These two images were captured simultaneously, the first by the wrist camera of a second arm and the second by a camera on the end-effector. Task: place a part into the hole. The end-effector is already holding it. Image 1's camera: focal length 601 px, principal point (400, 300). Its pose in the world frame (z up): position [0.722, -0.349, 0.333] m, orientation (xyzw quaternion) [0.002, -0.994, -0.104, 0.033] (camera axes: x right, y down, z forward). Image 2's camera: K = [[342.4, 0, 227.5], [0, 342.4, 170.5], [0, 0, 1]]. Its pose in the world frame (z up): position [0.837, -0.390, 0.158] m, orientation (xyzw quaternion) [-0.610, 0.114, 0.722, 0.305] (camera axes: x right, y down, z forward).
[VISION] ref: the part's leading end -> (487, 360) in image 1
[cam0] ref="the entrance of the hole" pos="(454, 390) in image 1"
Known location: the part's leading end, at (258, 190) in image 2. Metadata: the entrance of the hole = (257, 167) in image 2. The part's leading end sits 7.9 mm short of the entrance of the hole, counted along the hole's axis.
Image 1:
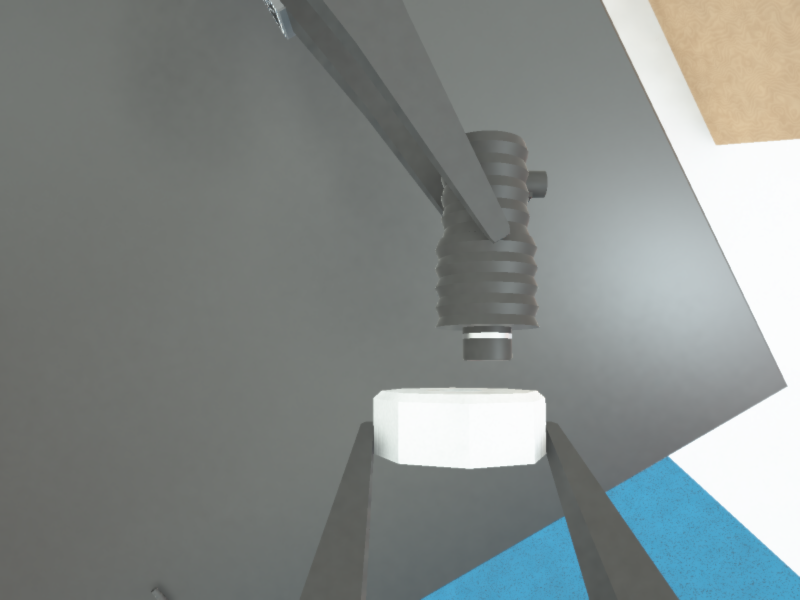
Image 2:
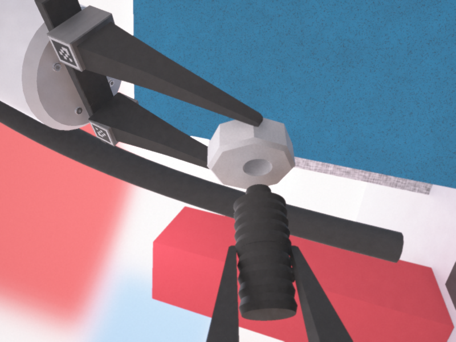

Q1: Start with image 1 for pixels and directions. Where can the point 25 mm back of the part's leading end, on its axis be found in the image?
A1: (485, 268)
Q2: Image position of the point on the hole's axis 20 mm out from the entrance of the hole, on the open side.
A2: (453, 315)
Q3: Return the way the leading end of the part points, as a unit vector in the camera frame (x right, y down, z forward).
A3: [0.00, 0.99, -0.12]
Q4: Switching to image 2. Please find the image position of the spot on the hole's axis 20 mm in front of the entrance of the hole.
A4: (259, 202)
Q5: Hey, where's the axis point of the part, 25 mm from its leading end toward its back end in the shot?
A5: (262, 236)
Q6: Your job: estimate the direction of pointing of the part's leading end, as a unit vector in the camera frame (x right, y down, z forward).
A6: [-0.02, -0.82, 0.57]
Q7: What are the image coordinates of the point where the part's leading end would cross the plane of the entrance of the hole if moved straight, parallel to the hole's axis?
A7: (257, 177)
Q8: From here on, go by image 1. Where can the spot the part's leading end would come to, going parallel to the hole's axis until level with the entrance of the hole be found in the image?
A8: (487, 390)
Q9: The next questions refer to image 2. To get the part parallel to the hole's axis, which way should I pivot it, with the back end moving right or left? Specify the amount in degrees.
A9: 1° left
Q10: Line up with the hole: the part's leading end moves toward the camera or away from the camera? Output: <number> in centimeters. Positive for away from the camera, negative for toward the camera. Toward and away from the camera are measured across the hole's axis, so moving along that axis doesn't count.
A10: -0.90
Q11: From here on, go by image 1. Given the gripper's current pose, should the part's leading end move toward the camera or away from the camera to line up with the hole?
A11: Toward
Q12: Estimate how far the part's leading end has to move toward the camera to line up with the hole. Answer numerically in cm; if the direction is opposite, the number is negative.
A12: 0.16
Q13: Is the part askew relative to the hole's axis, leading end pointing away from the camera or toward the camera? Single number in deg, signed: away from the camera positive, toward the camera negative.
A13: -1
